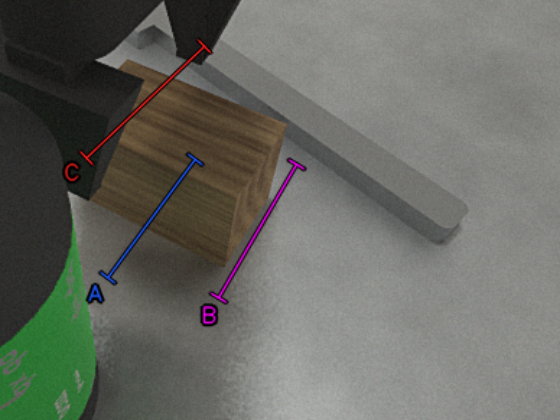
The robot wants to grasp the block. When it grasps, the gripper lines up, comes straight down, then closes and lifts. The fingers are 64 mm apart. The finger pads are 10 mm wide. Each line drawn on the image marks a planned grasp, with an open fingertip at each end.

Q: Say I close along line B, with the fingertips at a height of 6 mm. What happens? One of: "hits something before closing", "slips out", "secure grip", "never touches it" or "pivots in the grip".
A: secure grip
